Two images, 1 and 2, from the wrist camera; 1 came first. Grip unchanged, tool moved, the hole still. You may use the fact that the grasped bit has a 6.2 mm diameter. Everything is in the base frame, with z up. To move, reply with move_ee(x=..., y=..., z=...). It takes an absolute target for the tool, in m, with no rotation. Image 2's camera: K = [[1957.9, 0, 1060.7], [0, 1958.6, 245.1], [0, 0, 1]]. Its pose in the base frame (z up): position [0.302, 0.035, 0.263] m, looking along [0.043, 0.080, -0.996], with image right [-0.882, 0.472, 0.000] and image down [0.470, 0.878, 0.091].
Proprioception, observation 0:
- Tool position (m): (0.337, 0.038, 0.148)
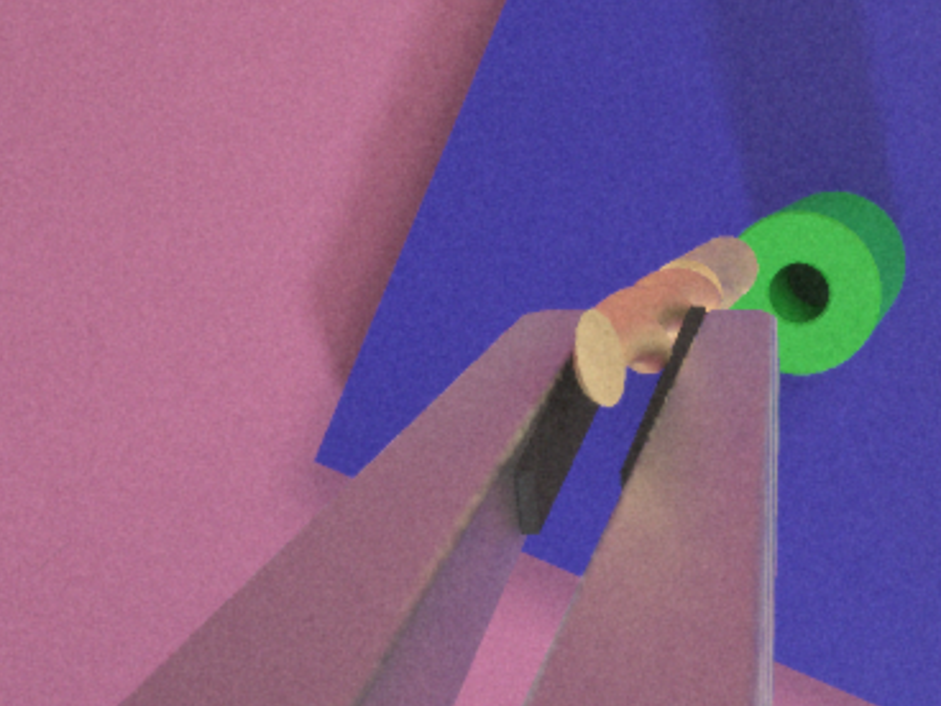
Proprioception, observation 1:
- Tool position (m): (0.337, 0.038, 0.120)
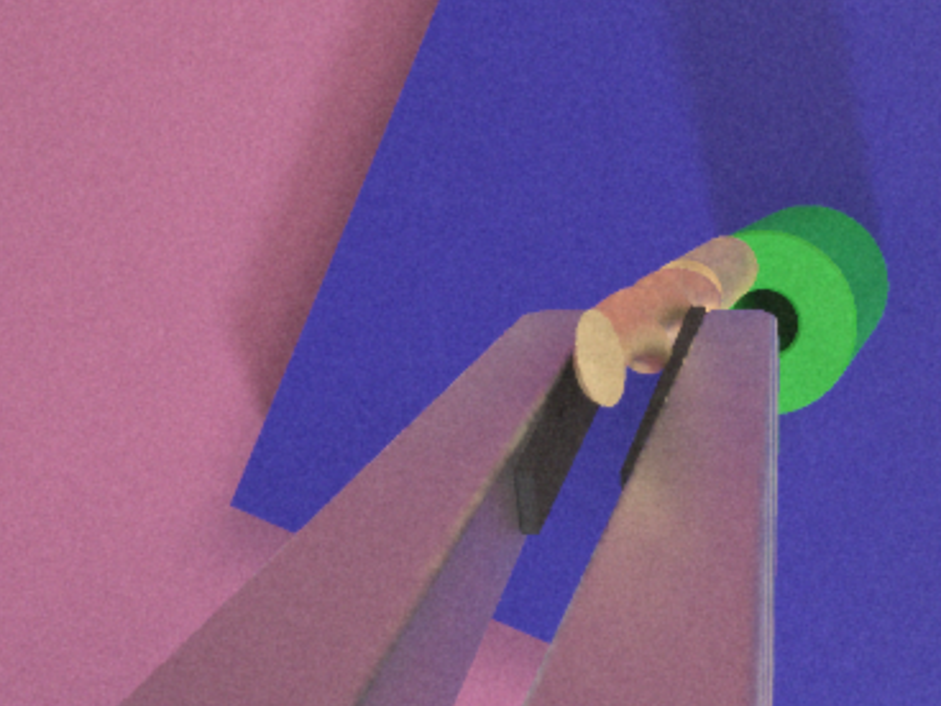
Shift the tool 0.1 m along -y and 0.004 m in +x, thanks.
move_ee(x=0.341, y=-0.062, z=0.120)
